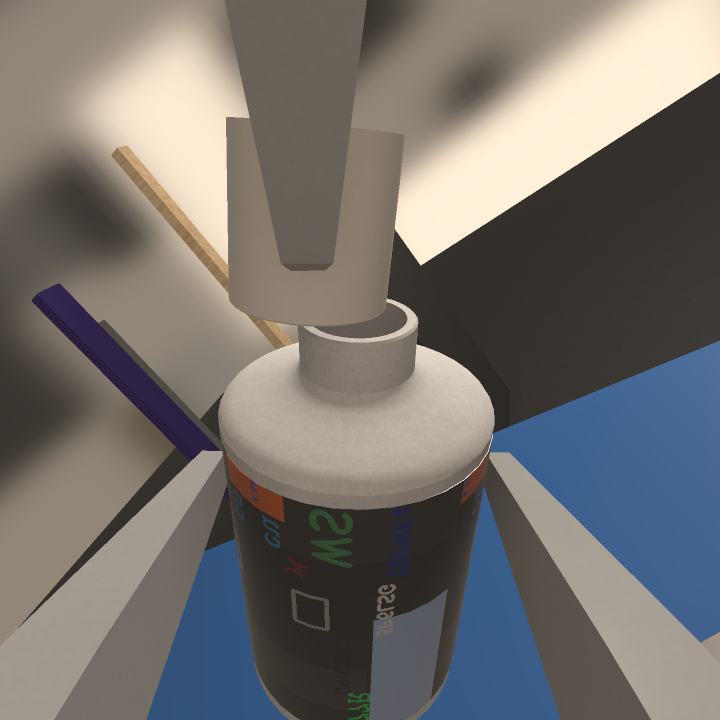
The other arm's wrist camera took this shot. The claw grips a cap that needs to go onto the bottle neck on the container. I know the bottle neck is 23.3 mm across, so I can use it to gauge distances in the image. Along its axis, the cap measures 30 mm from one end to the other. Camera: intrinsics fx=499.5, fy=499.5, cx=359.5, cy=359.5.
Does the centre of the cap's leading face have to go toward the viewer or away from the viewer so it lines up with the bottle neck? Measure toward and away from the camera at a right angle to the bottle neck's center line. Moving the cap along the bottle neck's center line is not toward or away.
Away
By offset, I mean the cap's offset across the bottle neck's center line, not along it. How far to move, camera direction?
0.9 mm away from the camera.
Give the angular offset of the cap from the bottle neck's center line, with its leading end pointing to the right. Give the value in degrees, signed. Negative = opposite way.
-4
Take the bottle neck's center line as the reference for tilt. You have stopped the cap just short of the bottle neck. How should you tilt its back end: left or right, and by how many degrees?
Left, 4°
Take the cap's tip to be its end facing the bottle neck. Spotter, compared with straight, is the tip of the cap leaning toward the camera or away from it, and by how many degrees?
Toward the camera, 6°
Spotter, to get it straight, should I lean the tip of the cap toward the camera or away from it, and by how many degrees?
Away from the camera, 6°
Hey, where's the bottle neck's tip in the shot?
(358, 316)
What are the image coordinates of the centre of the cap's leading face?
(308, 300)
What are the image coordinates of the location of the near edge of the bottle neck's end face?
(361, 342)
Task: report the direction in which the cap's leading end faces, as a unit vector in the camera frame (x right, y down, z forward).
[-0.09, 0.92, 0.39]
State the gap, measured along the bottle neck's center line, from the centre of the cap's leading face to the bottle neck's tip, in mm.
3.7
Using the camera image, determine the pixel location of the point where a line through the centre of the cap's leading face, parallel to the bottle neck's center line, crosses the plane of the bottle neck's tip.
(309, 318)
